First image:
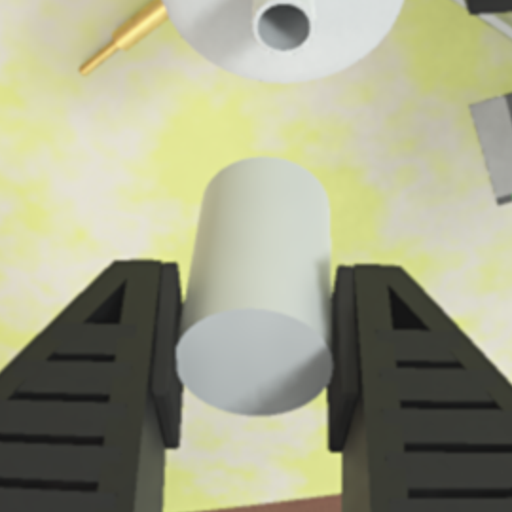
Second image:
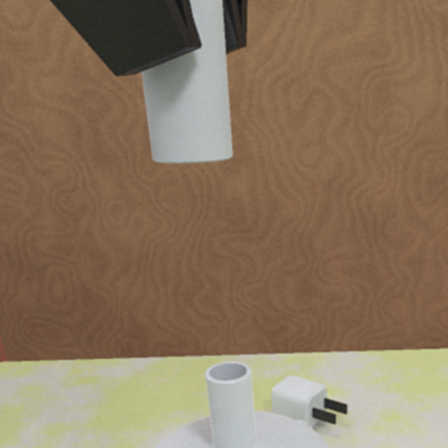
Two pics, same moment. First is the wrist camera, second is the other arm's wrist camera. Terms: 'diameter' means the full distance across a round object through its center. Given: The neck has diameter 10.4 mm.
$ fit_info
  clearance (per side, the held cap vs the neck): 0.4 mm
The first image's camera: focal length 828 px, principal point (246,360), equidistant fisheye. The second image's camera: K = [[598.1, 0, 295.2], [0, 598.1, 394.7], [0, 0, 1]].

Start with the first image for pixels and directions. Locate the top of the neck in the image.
(283,27)

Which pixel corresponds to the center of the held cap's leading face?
(265,208)

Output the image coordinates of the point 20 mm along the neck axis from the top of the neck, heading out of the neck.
(284,84)

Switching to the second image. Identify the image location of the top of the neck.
(228,371)

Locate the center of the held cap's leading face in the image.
(193,158)

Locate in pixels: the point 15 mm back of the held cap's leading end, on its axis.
(184,70)

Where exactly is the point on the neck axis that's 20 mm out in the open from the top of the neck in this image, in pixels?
(219,286)

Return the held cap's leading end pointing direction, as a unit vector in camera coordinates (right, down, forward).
[0.02, 0.88, 0.47]

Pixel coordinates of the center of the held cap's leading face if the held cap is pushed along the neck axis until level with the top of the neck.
(215,365)

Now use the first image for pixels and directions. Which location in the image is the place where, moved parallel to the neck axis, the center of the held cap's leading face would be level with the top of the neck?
(268,48)

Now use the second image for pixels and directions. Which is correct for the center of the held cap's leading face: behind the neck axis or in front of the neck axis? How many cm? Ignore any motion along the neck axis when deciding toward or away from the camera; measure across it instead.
Behind, 0.38 cm

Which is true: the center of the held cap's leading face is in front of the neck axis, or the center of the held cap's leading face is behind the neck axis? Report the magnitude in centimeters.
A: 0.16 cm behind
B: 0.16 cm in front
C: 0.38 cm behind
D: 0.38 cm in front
C

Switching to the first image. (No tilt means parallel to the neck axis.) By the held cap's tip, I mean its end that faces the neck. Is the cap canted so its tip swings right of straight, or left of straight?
Right

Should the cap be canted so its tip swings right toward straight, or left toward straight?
Left
